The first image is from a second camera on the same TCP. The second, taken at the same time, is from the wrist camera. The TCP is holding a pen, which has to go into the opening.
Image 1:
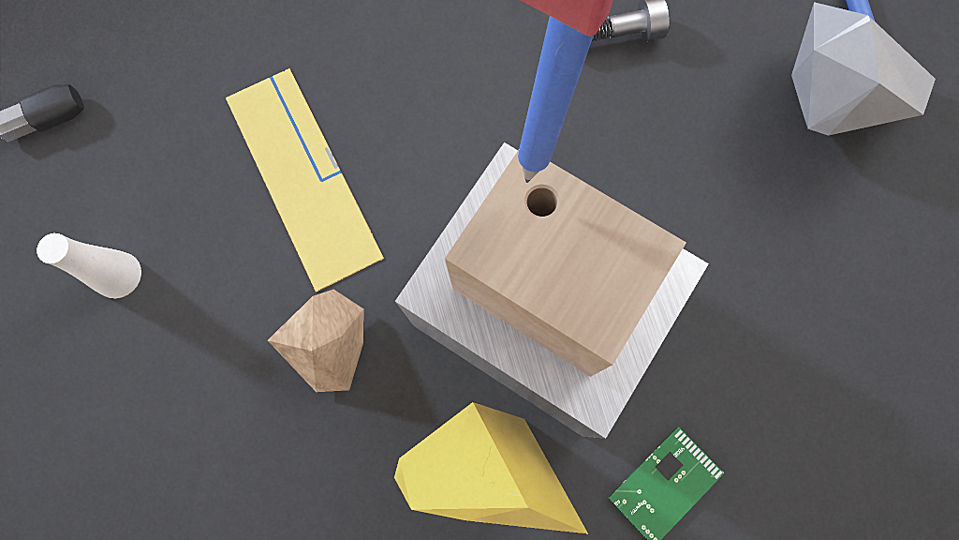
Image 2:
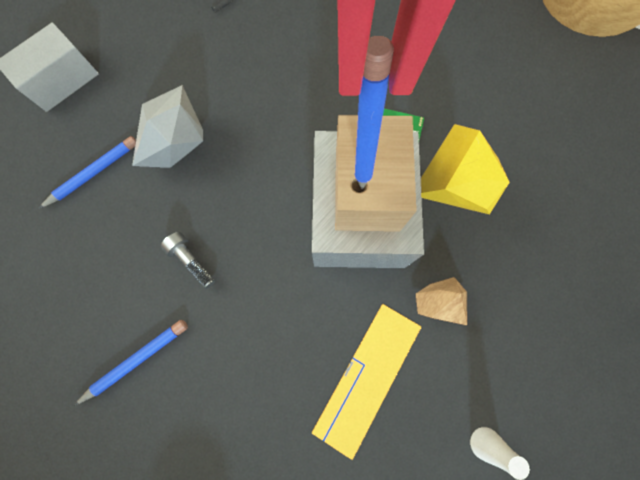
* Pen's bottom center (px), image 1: (527, 181)
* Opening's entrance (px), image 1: (542, 201)
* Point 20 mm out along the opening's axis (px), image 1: (547, 176)
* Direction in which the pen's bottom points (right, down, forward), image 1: [-0.04, 0.26, 0.96]
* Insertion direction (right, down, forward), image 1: [0.02, 0.23, 0.97]
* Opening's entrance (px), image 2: (359, 184)
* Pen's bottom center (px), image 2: (362, 188)
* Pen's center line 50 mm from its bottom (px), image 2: (367, 136)
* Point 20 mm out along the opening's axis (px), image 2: (363, 169)
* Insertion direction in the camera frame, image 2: [0.02, 0.23, 0.97]
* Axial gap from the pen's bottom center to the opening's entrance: 9.0 mm
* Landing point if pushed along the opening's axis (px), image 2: (360, 194)
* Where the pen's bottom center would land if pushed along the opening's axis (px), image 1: (525, 192)
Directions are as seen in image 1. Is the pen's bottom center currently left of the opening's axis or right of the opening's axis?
Left
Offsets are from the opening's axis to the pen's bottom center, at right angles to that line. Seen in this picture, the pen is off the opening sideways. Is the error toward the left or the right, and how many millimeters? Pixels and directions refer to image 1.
Toward the left, 5.2 mm
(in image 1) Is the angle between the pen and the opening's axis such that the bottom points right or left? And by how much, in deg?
Left, 3 deg
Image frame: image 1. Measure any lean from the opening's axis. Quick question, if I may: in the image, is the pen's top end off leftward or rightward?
It is off 3° rightward.
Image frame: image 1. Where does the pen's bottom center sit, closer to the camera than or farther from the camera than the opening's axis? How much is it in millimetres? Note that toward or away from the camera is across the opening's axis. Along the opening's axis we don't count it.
Farther, 1.8 mm
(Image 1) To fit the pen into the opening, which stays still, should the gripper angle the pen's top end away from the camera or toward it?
Angle the top end 2 degrees toward the camera.
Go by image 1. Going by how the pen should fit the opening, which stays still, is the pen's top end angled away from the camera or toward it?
The top end is angled 2 degrees away from the camera.
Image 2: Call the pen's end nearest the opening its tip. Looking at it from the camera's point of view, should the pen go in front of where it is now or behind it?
behind
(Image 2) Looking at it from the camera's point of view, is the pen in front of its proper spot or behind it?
front
